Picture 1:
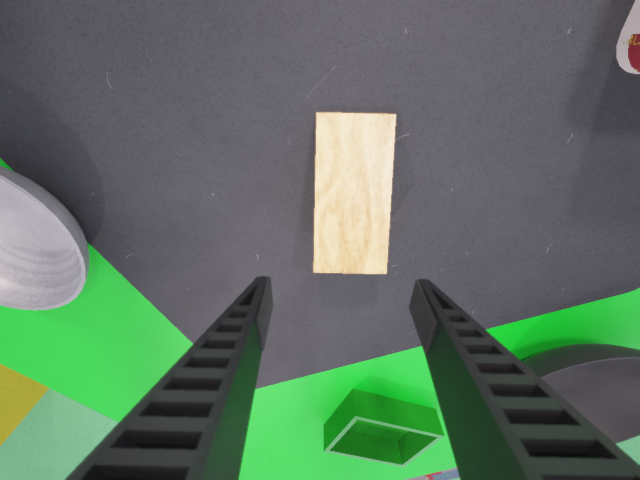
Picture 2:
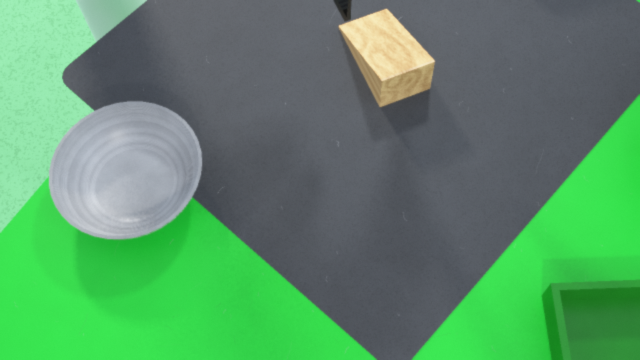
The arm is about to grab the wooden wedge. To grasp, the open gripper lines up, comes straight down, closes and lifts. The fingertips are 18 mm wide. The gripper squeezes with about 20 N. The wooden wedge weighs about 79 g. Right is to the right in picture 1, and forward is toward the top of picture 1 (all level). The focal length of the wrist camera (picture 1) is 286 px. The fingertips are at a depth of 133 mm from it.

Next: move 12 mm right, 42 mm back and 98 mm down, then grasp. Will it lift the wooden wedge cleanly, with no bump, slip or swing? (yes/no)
yes

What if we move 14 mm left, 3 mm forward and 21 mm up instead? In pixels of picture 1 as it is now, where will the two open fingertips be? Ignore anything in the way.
[229, 322] and [392, 325]

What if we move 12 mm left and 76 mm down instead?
[271, 215] and [365, 217]

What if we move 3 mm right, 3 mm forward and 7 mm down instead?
[281, 277] and [416, 280]

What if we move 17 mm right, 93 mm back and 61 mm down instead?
[314, 325] and [394, 327]

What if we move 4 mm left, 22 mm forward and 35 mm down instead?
[270, 215] and [394, 217]

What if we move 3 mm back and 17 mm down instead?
[277, 272] and [402, 274]

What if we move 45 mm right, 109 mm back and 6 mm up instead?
[354, 424] and [454, 426]
